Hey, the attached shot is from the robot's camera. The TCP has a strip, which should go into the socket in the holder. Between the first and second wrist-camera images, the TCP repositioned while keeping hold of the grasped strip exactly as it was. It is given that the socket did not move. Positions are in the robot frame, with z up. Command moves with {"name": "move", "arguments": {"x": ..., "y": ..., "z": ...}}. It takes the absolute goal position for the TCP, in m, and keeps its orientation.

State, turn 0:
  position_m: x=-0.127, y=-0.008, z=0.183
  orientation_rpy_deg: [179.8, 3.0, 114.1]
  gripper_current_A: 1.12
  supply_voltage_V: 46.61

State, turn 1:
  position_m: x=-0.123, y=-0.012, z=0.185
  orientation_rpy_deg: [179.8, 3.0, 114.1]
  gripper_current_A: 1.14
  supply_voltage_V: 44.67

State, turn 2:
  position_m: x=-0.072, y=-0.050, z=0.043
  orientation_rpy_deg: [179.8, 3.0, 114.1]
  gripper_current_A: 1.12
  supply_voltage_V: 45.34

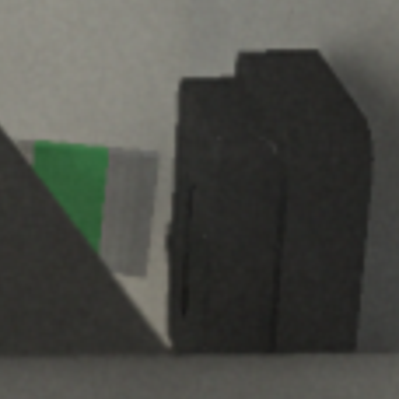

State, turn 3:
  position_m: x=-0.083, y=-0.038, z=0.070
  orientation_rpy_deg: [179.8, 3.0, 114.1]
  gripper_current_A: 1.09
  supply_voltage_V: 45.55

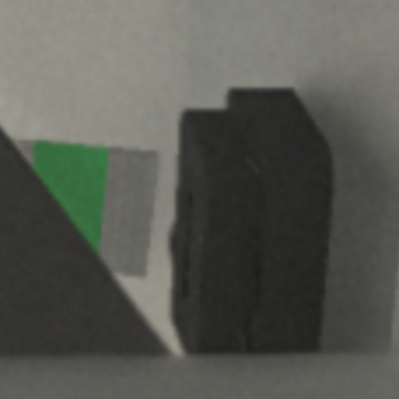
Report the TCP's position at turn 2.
x=-0.072, y=-0.050, z=0.043
